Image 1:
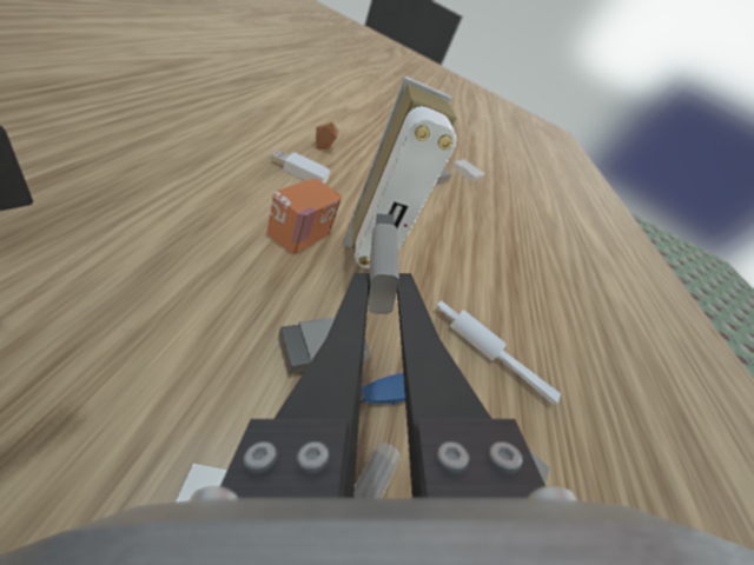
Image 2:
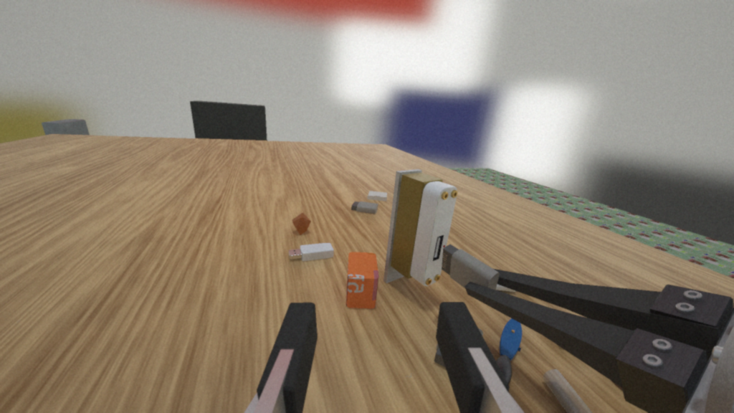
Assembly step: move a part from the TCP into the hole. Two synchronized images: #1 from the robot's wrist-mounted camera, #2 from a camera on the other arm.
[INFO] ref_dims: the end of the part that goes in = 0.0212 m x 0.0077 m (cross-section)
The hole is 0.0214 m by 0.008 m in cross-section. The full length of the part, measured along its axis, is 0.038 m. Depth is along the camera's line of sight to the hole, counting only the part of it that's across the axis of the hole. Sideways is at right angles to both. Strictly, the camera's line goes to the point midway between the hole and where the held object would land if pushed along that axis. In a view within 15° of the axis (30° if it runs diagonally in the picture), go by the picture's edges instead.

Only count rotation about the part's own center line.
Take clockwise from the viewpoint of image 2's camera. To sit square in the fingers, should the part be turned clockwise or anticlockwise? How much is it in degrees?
anticlockwise, 6°

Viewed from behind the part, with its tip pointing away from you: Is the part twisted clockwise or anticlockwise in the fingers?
clockwise
